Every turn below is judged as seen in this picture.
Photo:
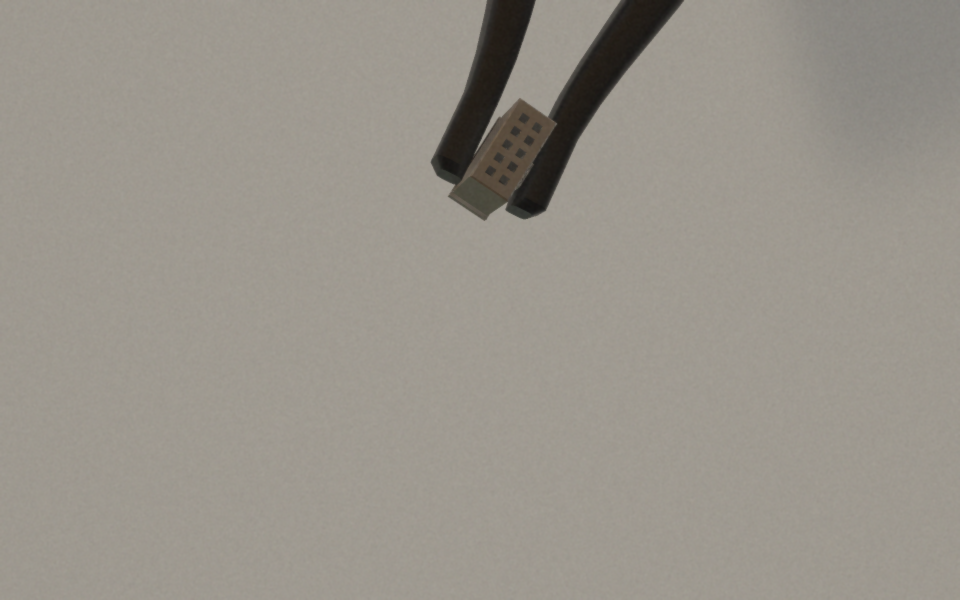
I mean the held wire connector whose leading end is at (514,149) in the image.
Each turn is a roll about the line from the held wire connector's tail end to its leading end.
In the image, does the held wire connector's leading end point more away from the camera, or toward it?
Toward
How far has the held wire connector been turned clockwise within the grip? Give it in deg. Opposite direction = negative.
7
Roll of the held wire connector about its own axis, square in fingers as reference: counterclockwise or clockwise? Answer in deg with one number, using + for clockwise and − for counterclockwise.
7
